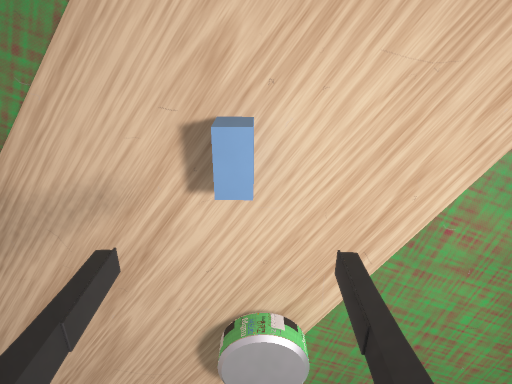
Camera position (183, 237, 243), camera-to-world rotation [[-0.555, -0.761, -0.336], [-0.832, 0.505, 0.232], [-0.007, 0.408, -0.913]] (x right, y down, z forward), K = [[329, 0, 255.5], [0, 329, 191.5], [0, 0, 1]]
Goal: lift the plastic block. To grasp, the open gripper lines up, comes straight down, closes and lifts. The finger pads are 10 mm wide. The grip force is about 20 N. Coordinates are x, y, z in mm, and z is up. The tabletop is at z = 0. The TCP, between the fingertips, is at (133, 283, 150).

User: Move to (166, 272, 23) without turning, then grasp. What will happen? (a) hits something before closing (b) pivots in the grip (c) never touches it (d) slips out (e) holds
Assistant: c
